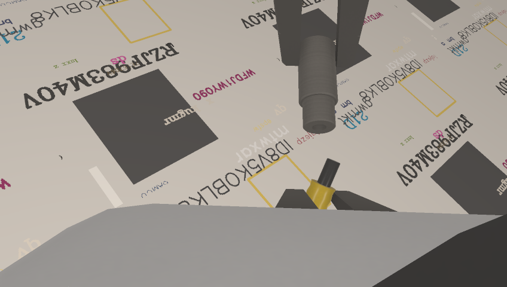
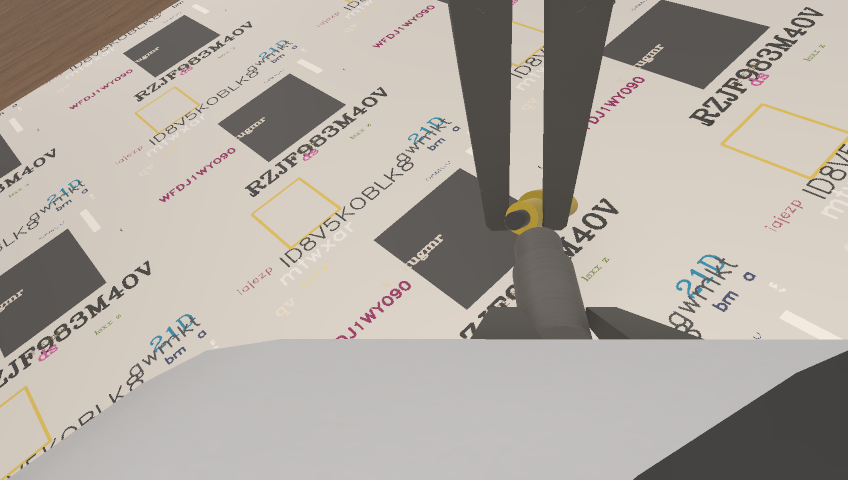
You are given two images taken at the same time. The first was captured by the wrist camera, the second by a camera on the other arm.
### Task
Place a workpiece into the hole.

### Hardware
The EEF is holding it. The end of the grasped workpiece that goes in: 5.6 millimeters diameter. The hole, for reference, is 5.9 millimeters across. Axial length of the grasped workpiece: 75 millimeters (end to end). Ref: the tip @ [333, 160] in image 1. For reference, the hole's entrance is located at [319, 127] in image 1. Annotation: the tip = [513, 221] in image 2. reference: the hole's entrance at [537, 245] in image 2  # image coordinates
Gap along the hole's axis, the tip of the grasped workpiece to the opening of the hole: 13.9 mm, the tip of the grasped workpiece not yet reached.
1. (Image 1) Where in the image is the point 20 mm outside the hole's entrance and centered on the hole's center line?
[321, 173]
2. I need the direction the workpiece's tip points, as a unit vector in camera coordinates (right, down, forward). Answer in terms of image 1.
[0.38, -0.92, -0.09]
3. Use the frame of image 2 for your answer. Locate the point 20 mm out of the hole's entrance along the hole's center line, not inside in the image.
[530, 206]
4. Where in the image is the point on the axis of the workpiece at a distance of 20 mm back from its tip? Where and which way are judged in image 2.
[528, 215]
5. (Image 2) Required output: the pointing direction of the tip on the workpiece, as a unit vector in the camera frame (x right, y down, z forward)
[-0.37, 0.12, -0.92]
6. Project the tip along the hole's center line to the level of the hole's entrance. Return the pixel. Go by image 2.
[517, 249]
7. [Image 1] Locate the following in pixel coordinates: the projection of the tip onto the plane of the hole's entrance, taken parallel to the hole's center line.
[332, 129]
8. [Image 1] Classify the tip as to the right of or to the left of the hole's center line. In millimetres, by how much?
5 mm right
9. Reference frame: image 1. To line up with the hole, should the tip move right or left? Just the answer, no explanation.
Left
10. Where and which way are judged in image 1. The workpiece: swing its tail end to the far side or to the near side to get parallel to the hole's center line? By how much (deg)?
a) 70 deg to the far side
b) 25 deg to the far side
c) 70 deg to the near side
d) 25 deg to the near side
d
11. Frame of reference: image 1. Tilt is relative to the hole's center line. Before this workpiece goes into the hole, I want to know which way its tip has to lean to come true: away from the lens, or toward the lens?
Away from the lens
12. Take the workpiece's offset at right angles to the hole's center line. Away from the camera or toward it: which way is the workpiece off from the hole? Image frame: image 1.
away
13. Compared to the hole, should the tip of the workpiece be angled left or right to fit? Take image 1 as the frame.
Left.
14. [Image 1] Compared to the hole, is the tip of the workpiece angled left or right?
Right.
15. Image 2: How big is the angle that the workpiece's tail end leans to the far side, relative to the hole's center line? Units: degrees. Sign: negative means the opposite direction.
32
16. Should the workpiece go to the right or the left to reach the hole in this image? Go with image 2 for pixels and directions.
The right
